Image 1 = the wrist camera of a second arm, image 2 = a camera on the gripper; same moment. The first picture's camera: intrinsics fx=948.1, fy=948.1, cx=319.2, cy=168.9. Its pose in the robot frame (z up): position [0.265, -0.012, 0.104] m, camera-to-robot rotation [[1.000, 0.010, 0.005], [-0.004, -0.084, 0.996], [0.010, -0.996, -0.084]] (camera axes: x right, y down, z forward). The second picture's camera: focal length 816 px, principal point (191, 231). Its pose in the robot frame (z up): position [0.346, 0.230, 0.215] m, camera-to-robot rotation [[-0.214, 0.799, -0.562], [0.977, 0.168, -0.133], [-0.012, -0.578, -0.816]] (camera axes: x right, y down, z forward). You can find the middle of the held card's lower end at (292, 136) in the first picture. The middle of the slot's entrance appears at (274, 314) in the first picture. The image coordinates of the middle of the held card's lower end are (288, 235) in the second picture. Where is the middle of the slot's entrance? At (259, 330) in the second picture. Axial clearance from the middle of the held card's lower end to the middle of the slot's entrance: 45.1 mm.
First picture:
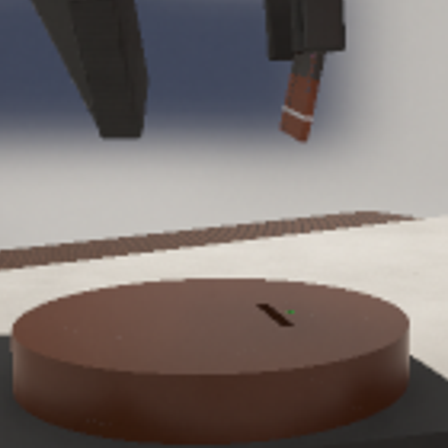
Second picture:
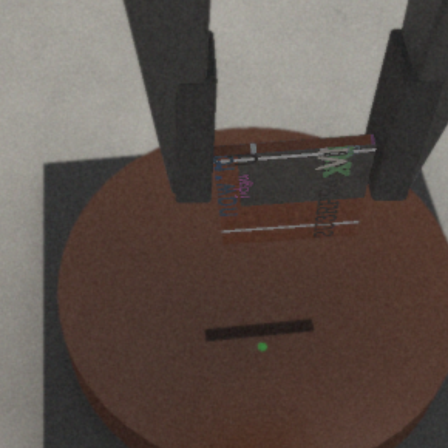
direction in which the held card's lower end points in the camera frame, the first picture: [-0.20, 0.97, 0.11]
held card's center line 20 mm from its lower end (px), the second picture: (291, 183)
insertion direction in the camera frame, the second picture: [0.01, 0.58, 0.82]
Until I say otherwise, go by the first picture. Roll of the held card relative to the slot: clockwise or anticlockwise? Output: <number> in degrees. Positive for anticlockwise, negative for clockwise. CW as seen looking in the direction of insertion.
-4
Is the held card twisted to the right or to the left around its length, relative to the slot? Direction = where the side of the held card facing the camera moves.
left
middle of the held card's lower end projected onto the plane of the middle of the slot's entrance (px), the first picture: (291, 311)
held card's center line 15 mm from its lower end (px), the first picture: (304, 77)
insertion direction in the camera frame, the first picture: [-0.01, 1.00, 0.08]
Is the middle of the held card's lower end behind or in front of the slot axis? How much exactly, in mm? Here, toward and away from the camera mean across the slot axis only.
3.3 mm behind
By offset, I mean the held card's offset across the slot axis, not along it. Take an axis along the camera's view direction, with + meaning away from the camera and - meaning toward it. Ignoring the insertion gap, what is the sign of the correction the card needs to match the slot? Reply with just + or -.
-
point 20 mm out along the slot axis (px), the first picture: (274, 236)
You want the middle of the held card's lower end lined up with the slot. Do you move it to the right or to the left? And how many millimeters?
4.3 mm left
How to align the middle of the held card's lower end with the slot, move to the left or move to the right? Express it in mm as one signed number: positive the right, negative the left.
-4.3
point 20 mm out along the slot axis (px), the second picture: (264, 284)
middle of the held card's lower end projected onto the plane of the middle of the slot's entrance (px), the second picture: (271, 349)
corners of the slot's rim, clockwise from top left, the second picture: (204, 329), (312, 318), (314, 331), (206, 341)
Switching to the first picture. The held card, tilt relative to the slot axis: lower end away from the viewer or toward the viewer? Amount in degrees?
2° away
